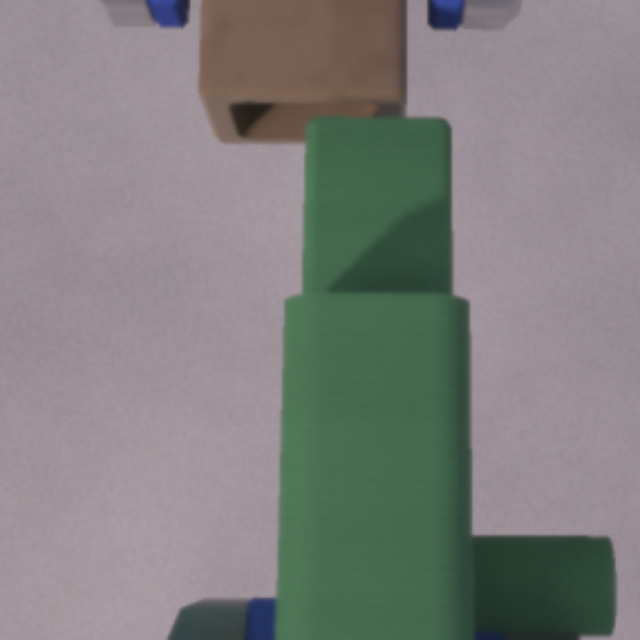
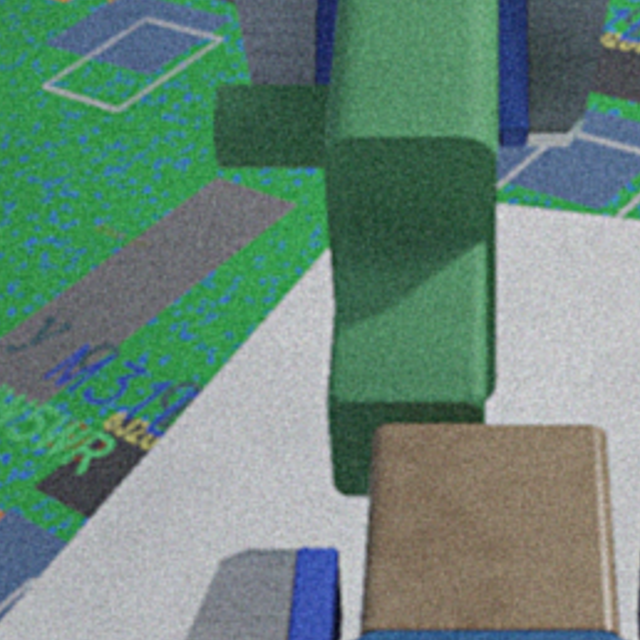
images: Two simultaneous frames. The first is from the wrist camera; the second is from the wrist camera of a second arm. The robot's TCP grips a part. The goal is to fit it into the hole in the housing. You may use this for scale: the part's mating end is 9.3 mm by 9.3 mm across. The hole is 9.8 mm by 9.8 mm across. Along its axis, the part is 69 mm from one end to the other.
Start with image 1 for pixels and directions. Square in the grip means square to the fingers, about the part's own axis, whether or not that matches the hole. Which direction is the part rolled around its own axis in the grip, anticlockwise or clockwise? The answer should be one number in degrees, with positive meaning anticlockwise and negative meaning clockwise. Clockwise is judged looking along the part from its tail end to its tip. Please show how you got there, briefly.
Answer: Across its tip, its midline runs from (311, 139) to (445, 141)
Square in the fingers, that would run from (311, 139) to (445, 141)
So it's rolled about 0°
So: 0
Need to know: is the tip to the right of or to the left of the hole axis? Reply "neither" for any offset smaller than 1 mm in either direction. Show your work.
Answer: Tip at (378, 140), hole at (306, 121)
Gap along the axis ≈ 1.8 mm
Pushed straight in, it lands at (378, 113)
Its miss has a component of 72.7 px to the right
Scale that way ≈ 15.11 px/mm
Offset = 72.7 / 15.11 = 4.8 mm
So: Right
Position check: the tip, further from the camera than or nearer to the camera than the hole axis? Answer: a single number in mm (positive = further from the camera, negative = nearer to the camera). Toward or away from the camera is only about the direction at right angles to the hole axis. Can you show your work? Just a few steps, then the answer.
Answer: Image 1: tip at (378, 140), hole at (306, 121)
Image 2: tip at (407, 450), hole at (489, 501)
Let g be the gap along the axis, d the offset away from image 1's camera, and s the offset to the right in image 1
s ≈ 4.8 mm
In image 1 it looks 1.1 mm out along the axis: 0.97 g + 0.25 d - 0.01 s = 1.1
In image 2 it looks 2.9 mm out along the axis: 0.73 g - 0.68 d - 0.01 s = 2.9
Solving: g = 1.8 mm, d = -2.4 mm
So: -2.4
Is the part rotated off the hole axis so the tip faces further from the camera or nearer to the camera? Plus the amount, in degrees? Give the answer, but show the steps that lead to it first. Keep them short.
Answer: If it were straight, the part would be seen about 76° from end-on
It's seen about 70° from end-on
Its tail end leans 76 - 70 = 6° nearer to the camera, so its tip points further from the camera
So: Further, 6 degrees
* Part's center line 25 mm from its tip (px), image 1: (375, 526)
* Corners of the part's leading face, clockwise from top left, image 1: (308, 116), (448, 117), (443, 163), (313, 162)
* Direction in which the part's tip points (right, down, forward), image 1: [0.01, -0.94, 0.33]
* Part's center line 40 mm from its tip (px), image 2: (425, 22)
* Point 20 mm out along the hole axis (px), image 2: (489, 277)
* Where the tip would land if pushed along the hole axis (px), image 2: (406, 474)
